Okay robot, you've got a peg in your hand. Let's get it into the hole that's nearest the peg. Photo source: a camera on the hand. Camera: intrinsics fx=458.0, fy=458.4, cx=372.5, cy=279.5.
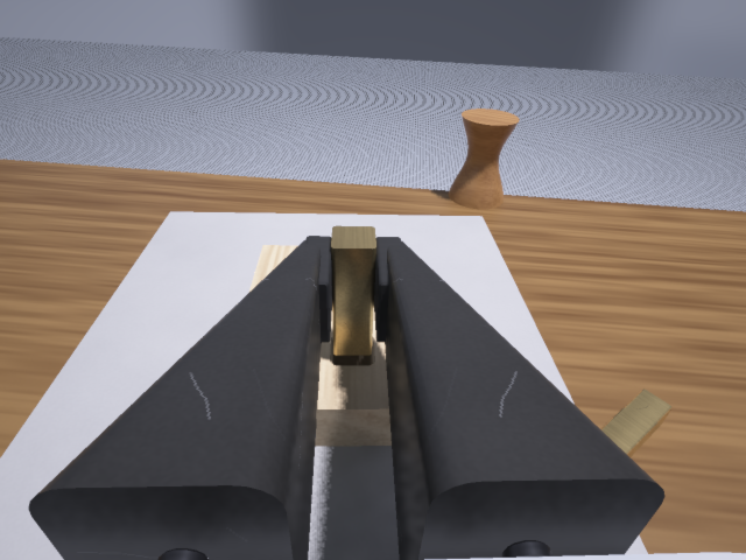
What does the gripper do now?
It's lined up and straight, so push it straight in.
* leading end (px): (352, 342)
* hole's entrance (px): (352, 349)
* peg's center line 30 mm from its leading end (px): (353, 255)
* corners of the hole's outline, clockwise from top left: (333, 335), (372, 335), (373, 364), (331, 364)
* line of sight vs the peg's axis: 46.6 degrees
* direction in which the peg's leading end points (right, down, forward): [-0.03, 0.81, 0.58]
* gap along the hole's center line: 3 mm
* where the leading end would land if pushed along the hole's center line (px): (352, 348)
